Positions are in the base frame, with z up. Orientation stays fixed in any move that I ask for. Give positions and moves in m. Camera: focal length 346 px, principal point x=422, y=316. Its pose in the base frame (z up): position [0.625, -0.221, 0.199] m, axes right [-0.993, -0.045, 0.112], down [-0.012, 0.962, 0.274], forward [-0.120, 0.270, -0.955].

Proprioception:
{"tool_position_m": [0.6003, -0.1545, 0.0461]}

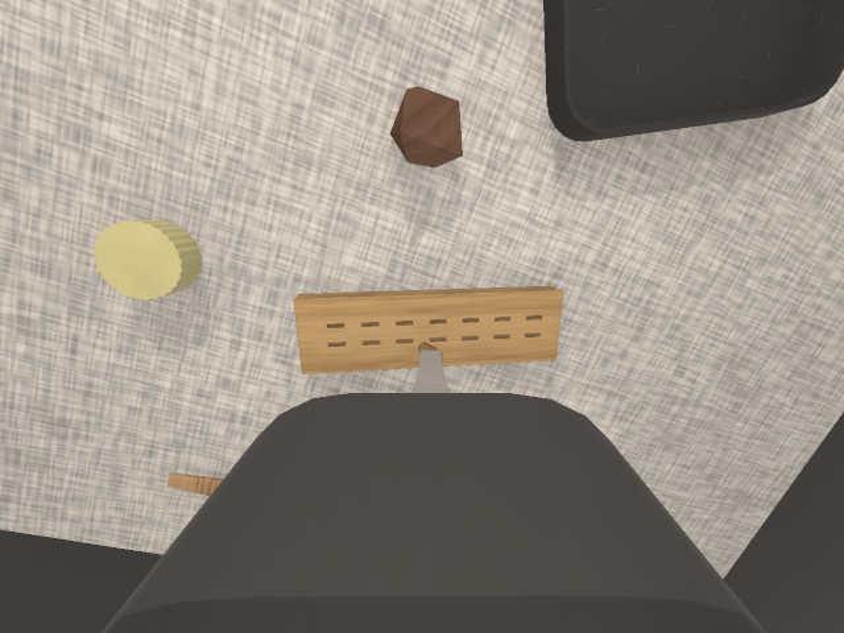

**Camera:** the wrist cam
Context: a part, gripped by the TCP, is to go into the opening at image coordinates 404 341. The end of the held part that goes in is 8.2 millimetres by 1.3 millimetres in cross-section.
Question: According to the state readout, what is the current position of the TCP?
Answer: [0.6003, -0.1545, 0.0461]
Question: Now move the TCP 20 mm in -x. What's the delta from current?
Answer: [-0.0200, 0.0000, 0.0000]
